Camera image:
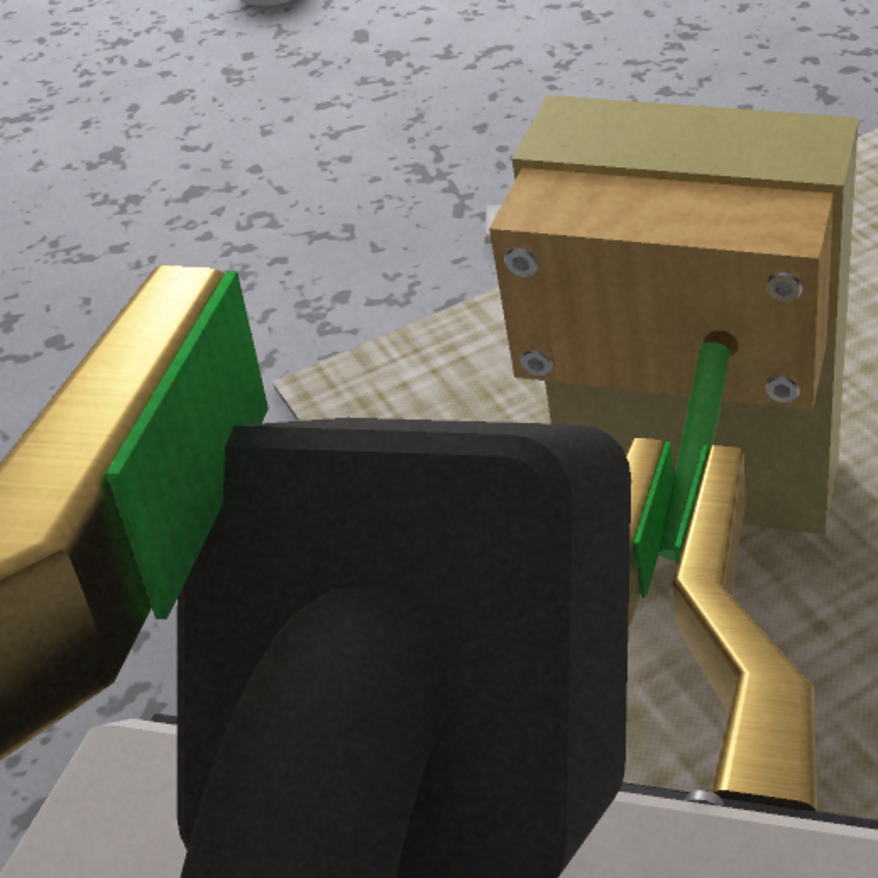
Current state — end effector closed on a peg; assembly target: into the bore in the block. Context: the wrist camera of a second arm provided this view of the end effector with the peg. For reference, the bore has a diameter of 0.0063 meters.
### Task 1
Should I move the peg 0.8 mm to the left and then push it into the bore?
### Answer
Not yet. That move goes the wrong way. Swing the peg's back end 5° to the left and 21° nearer to the camera, pivoting on its leading end. Move the peg 0.8 mm to the right. Then push it straight in.
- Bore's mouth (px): (721, 344)
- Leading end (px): (715, 350)
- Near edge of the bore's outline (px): (725, 331)
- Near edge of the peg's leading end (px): (717, 343)
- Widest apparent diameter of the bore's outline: 35 px
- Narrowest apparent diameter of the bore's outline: 27 px
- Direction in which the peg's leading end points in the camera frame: [0.18, -0.90, 0.40]
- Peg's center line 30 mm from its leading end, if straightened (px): (680, 468)
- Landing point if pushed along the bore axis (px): (717, 342)
